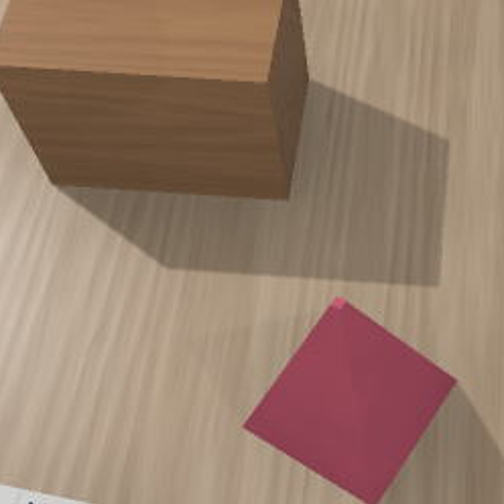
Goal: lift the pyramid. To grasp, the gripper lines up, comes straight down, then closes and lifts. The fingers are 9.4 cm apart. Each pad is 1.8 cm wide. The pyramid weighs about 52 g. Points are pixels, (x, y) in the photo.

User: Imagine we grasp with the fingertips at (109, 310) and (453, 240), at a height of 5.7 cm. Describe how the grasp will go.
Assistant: The fingers miss it, and close on air.
